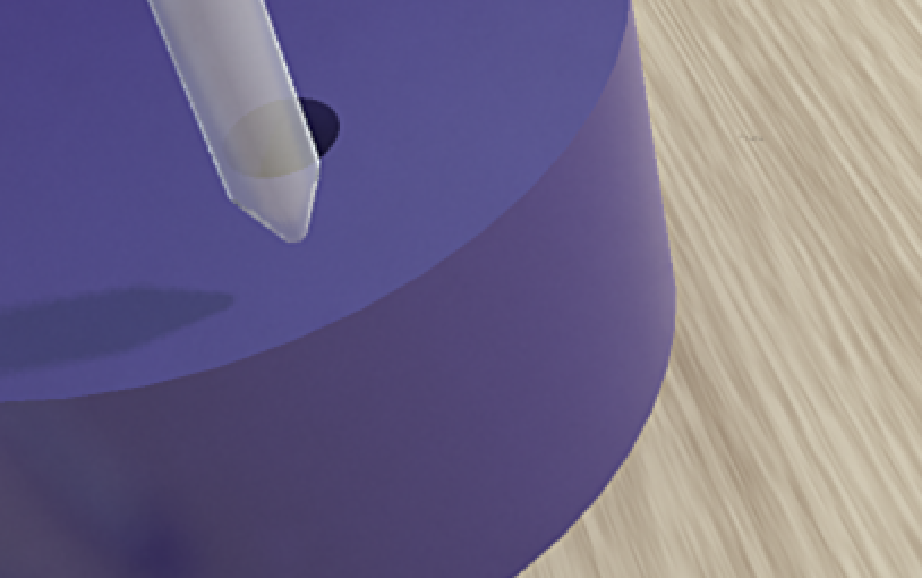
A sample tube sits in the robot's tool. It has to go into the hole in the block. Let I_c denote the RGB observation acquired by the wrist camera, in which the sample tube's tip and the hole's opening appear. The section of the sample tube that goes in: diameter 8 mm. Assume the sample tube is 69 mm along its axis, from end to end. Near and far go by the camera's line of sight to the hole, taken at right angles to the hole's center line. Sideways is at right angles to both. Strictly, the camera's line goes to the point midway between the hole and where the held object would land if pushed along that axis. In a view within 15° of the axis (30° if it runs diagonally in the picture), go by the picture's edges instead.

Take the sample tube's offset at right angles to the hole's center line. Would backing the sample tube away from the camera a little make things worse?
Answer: No
